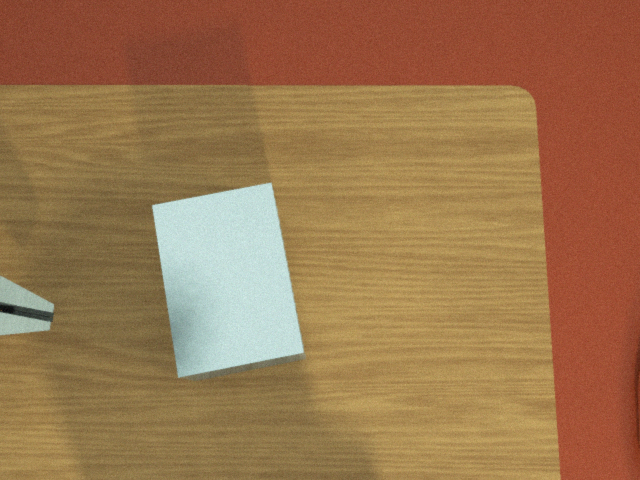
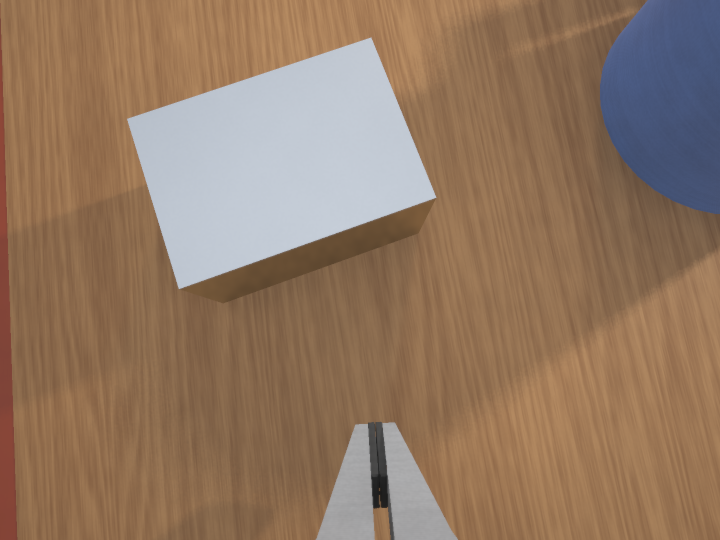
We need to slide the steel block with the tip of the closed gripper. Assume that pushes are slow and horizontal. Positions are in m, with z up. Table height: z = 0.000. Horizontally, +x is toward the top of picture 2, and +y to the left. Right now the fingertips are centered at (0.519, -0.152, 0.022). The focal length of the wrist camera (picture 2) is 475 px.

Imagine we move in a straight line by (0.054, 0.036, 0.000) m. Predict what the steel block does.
It slides, and turns clockwise by about 20° (seen from above).
